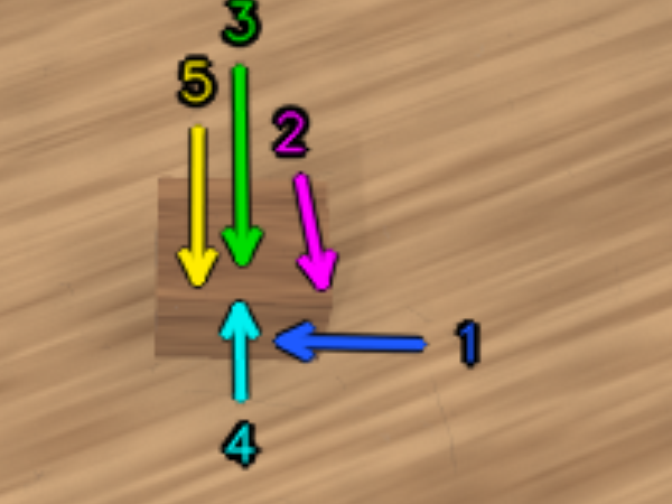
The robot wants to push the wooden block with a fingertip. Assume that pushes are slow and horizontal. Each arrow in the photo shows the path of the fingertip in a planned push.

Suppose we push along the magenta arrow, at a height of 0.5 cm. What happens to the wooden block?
It slides, and turns clockwise by about 45° (seen from above).
